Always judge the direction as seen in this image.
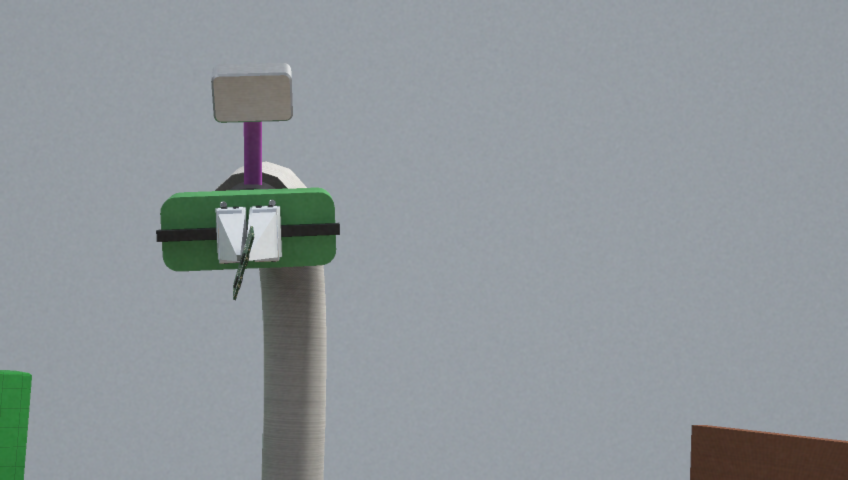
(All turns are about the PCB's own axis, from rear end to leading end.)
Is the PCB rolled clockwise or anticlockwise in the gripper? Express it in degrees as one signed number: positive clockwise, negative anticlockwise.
19

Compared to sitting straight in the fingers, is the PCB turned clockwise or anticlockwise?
Clockwise
